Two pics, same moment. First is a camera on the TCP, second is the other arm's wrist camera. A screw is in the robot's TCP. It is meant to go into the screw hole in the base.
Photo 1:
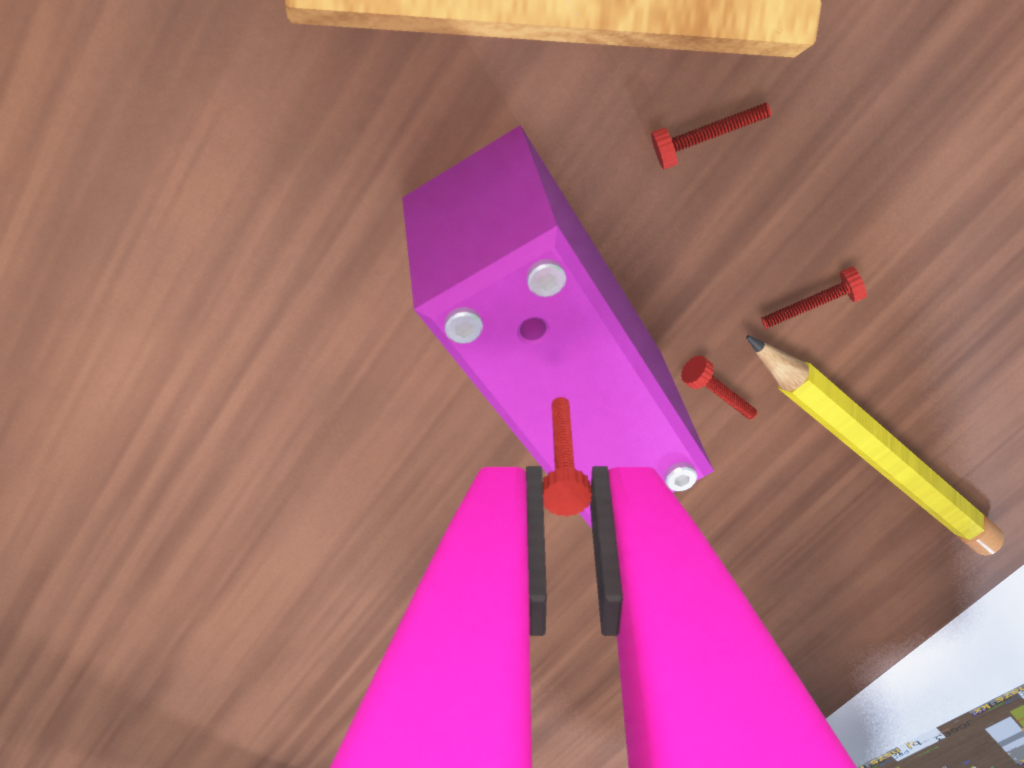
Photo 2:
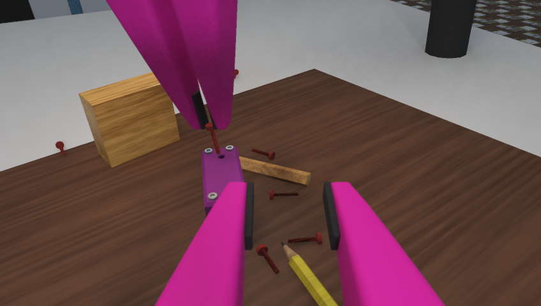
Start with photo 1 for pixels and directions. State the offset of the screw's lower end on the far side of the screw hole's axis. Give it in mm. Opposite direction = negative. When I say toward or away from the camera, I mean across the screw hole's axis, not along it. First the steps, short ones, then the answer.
Photo 1: tip at (560, 403), screw hole at (533, 331)
Photo 2: tip at (218, 153), screw hole at (221, 156)
Let g be the gap along the axis, d the offset away from photo 1's camera, and s the offset to the right in photo 1
s ≈ 1.0 mm
In photo 1 it looks 12.3 mm out along the axis: 0.58 g + 0.81 d = 12.3
In photo 2 it looks 2.4 mm out along the axis: 0.84 g - 0.51 d - 0.15 s = 2.4
Solving: g = 8.5 mm, d = 9.1 mm
Answer: +9.1
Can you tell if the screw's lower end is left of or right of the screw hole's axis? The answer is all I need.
right
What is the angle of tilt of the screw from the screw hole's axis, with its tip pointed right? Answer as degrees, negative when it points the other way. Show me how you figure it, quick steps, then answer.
Tip at (560, 403)
20 mm back along its center line: (566, 491)
If it were straight, that would be at (585, 490)
The difference has a component of 18.6 px left
At about 6.99 px/mm, that's 18.6 / 6.99 = 2.7 mm
Its back end leans asin(2.7 / 20) = 8° that way, so its tip points right
Answer: +8
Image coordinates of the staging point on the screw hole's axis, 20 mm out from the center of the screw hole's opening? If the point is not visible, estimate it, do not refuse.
(555, 408)
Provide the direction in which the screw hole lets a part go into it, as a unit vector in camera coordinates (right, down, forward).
[-0.14, -0.60, 0.79]
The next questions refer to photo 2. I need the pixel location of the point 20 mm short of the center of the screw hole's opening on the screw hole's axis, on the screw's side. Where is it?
(217, 131)
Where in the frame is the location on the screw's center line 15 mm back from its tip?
(212, 133)
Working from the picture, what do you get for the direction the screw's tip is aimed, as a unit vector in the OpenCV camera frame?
[0.18, 0.86, 0.48]
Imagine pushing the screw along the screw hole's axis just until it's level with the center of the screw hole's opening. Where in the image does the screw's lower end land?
(220, 163)
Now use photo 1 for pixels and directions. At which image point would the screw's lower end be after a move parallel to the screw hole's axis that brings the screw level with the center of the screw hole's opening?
(551, 371)
